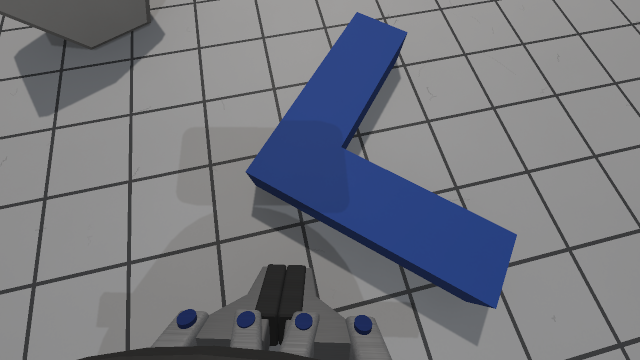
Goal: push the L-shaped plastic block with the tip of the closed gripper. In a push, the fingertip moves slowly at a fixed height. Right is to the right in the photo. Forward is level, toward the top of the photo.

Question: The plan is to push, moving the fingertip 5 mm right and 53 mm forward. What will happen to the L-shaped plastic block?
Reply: It slides, and turns clockwise by about 20° (seen from above).
